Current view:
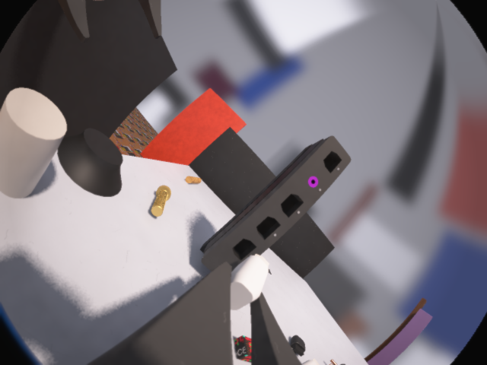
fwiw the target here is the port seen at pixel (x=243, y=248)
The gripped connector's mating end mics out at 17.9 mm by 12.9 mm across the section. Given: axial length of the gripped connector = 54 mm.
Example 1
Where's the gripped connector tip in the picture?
(255, 264)

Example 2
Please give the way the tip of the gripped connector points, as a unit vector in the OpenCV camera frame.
[0.26, 0.13, 0.96]

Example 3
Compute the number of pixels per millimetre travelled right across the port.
1.2

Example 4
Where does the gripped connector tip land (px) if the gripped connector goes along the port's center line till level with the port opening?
(254, 259)

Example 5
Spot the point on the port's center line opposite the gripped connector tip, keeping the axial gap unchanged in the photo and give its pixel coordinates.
(243, 252)

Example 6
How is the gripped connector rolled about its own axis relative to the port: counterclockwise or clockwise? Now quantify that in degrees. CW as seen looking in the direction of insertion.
0°

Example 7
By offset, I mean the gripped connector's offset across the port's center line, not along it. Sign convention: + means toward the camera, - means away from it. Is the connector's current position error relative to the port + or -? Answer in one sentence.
The error is -.

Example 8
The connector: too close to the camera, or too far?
Too far

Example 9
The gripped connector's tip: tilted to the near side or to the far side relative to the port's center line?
far side

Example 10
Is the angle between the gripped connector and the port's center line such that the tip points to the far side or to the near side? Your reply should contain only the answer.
far side

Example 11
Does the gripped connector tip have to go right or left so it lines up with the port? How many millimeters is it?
left, 8.0 mm

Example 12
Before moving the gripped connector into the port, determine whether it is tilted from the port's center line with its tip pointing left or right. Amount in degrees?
right, 15°

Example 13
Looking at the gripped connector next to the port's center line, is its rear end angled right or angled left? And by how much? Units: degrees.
left, 15°
